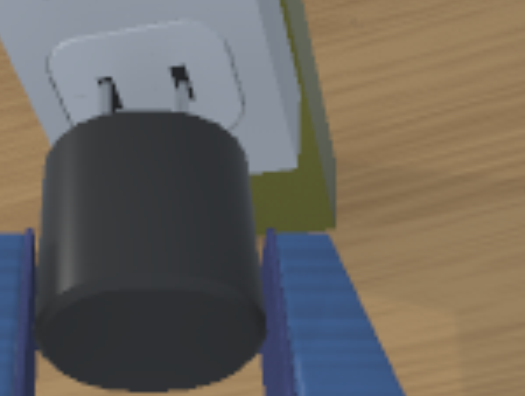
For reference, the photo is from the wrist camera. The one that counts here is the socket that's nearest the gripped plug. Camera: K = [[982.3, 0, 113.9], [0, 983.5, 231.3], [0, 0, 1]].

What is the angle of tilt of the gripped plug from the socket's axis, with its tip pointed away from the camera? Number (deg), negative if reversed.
-1

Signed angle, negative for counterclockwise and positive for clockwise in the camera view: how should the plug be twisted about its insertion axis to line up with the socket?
-18°

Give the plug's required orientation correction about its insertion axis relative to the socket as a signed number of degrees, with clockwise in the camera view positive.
-18°

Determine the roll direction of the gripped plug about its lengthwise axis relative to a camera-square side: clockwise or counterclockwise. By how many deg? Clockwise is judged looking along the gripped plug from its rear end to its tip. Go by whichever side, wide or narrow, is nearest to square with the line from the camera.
2° clockwise

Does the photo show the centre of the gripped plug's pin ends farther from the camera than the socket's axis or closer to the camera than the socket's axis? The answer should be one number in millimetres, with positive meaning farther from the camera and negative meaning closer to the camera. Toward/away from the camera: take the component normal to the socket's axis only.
-1

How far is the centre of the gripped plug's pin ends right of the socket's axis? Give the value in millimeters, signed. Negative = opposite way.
0

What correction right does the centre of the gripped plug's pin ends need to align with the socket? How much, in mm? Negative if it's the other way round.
0
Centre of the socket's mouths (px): [146, 89]
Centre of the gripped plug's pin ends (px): [143, 94]
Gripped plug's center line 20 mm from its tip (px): [146, 184]
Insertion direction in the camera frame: [0.14, -0.74, 0.65]
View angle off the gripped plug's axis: 43°
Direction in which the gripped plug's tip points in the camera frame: [0.00, -0.78, 0.63]
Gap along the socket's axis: 2 mm
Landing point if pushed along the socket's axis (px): [145, 85]
